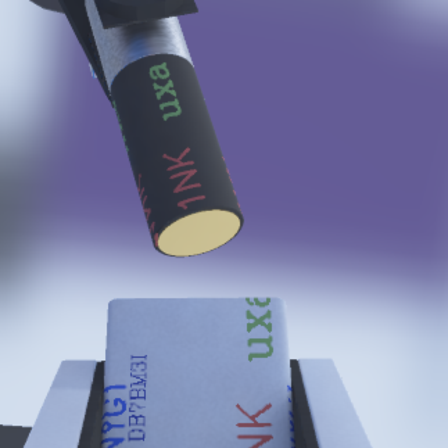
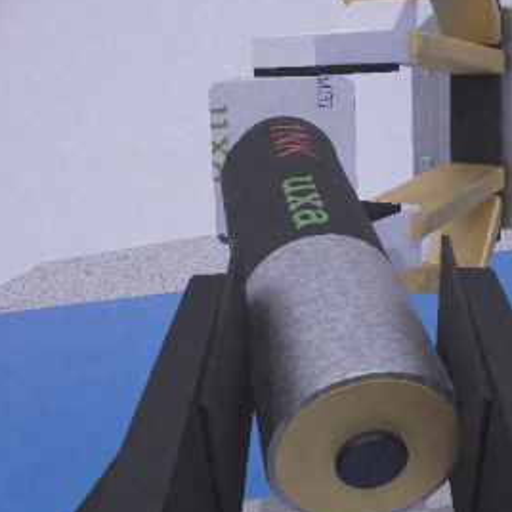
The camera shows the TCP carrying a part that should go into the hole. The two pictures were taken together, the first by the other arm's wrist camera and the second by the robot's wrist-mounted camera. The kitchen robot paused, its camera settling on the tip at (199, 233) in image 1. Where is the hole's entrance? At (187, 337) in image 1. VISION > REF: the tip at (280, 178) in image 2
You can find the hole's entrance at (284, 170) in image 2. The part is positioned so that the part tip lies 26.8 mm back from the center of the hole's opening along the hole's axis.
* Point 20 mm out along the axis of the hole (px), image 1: (187, 259)
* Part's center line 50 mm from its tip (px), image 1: (145, 58)
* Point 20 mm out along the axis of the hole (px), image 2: (281, 186)
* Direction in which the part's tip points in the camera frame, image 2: [-0.18, -0.48, 0.86]
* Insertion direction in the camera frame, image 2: [-0.03, -0.25, 0.97]
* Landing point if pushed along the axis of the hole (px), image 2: (284, 159)
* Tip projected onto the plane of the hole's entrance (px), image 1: (200, 337)
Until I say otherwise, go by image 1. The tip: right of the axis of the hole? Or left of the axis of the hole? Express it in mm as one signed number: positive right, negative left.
2.5
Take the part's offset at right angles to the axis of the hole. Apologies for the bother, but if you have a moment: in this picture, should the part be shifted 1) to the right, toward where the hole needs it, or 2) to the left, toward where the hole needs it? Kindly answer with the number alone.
2
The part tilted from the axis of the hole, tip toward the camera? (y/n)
No
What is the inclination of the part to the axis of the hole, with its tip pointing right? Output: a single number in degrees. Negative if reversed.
15
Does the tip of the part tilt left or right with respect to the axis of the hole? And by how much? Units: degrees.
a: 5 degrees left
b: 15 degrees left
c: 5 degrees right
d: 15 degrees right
d
